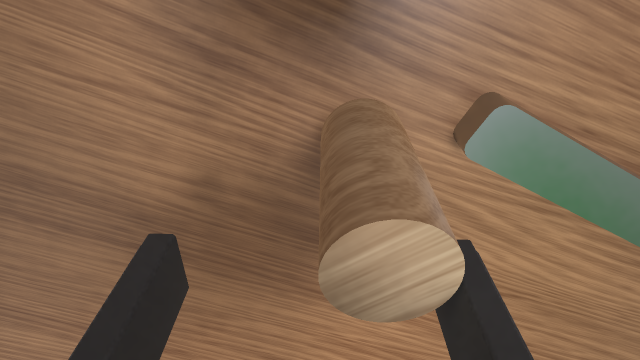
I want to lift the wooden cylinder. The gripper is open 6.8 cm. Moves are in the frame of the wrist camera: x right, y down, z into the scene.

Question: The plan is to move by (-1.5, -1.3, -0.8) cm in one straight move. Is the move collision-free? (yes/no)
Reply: no

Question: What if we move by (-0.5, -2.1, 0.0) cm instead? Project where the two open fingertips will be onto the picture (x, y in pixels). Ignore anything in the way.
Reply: (164, 185) and (416, 190)

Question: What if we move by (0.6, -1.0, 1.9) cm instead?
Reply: (223, 218) and (434, 222)
